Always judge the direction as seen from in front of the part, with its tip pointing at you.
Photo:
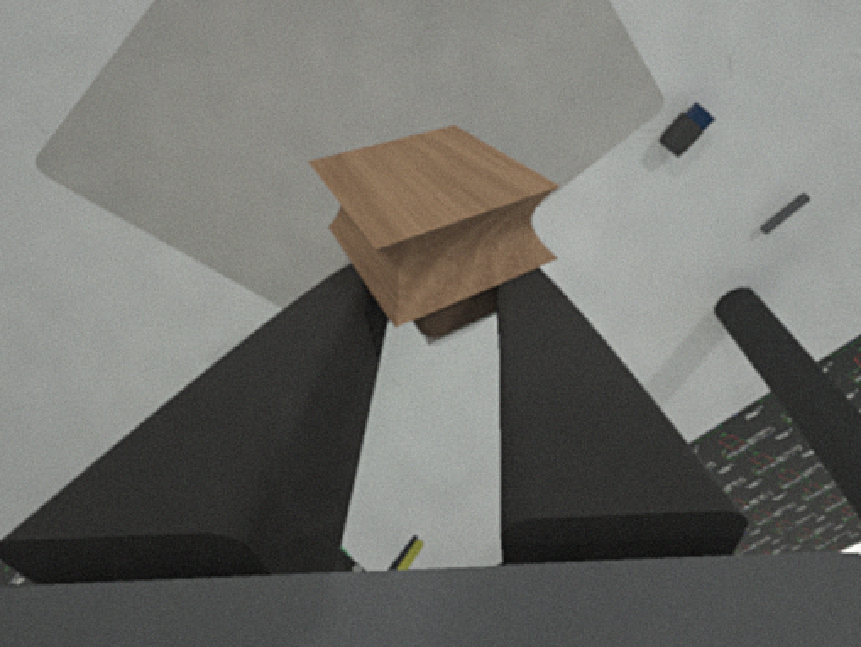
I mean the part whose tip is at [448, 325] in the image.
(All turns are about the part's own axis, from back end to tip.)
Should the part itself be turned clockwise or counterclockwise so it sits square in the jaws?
counterclockwise
